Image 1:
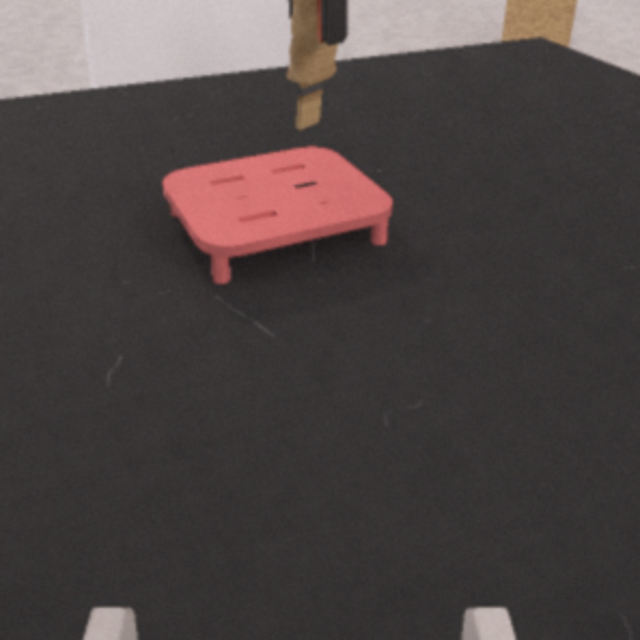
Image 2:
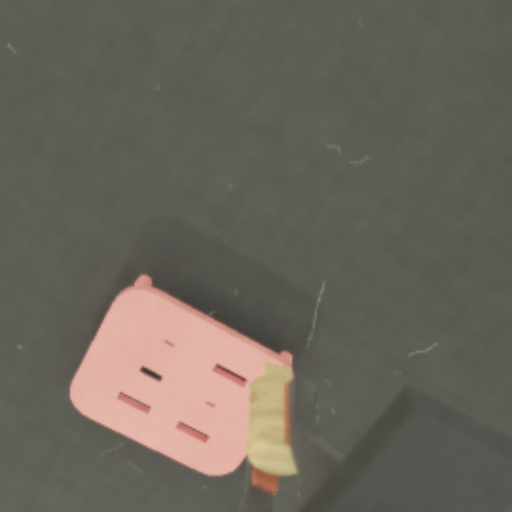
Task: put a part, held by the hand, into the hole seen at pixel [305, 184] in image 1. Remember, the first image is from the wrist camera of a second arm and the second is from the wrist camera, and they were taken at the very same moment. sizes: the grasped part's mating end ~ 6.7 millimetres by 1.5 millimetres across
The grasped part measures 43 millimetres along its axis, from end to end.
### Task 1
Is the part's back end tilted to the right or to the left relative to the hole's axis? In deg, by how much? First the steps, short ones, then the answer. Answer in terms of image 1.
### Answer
Tip at (307, 124)
20 mm back along its center line: (313, 49)
If it were straight, that would be at (308, 45)
The difference has a component of 5.2 px to the right
At about 4.29 px/mm, that's 5.2 / 4.29 = 1.2 mm
Its back end leans asin(1.2 / 20) = 3° that way, so its tip points to the left
So: right, 3 degrees
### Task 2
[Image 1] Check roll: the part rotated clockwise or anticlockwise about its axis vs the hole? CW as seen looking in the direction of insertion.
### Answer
anticlockwise
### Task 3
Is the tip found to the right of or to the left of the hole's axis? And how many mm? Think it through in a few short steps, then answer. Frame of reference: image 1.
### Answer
Tip at (307, 124), hole at (305, 184)
Gap along the axis ≈ 44.3 mm
Pushed straight in, it lands at (305, 274)
Its miss has a component of 1.4 px to the right
Scale that way ≈ 3.24 px/mm
Offset = 1.4 / 3.24 = 0.4 mm
So: right, 0.4 mm
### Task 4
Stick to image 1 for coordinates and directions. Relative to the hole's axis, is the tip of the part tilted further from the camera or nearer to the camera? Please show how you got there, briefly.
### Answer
If it were straight, the part would be seen about 68° from end-on
It's seen about 61° from end-on
Its back end leans 68 - 61 = 7° nearer to the camera, so its tip points further from the camera
So: further
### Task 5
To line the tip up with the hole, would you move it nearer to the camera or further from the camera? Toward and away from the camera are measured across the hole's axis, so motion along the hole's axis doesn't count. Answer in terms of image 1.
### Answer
further
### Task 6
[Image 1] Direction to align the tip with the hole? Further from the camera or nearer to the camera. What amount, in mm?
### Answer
further, 55.7 mm
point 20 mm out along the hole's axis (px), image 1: (306, 130)
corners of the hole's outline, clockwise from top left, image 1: (294, 185), (313, 181), (316, 184), (296, 188)
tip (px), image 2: (277, 366)
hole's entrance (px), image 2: (151, 374)
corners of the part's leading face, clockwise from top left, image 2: (264, 362), (290, 366), (289, 371), (263, 367)
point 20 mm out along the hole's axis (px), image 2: (136, 407)
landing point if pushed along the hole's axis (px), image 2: (286, 293)
